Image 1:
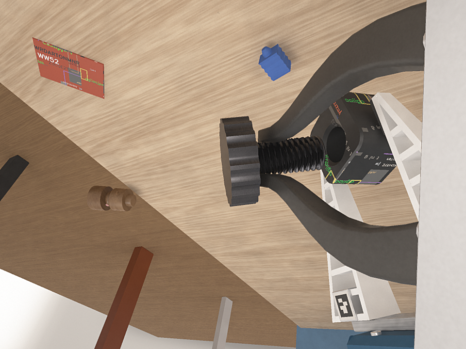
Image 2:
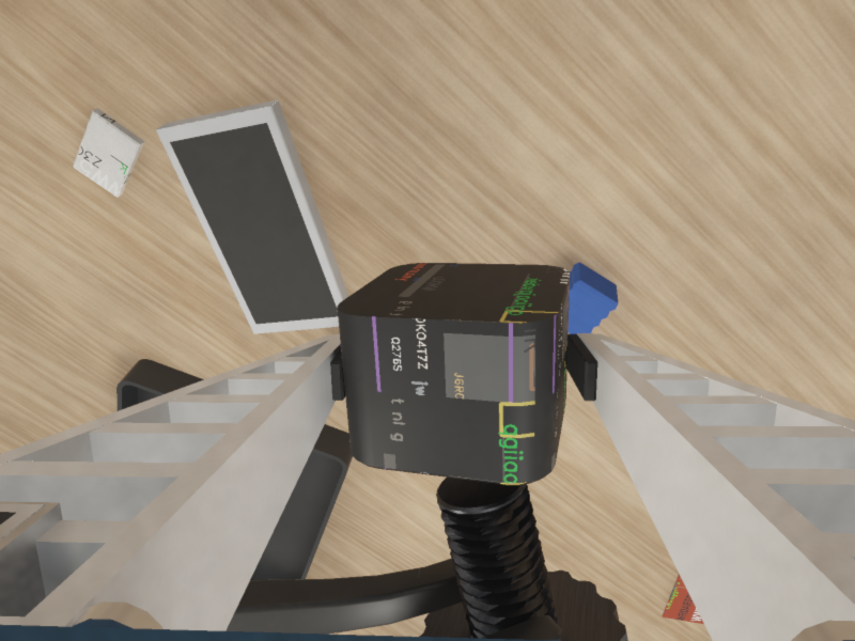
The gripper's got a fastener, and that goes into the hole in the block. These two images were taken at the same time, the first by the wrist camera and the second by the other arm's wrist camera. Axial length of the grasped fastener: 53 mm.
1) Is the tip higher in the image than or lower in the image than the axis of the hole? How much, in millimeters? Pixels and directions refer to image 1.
Lower, 5.1 mm
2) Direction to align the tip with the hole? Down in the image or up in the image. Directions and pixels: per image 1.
Up
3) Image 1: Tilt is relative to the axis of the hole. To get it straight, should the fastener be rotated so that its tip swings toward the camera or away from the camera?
Away from the camera
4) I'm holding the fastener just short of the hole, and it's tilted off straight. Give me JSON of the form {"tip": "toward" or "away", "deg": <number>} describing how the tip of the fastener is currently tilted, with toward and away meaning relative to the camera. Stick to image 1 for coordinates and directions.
{"tip": "toward", "deg": 7}
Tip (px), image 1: (318, 152)
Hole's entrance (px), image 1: (332, 144)
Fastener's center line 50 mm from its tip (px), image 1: (230, 162)
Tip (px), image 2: (480, 483)
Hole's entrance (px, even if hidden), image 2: (466, 436)
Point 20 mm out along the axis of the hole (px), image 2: (468, 515)
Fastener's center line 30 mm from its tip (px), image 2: (508, 602)
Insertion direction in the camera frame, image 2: [-0.05, -0.95, -0.31]
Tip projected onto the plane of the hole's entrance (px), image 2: (479, 446)
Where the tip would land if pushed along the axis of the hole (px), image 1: (332, 153)
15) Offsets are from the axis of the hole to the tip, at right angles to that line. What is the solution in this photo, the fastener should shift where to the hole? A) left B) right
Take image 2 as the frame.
A
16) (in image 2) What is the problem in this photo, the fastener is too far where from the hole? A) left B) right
B
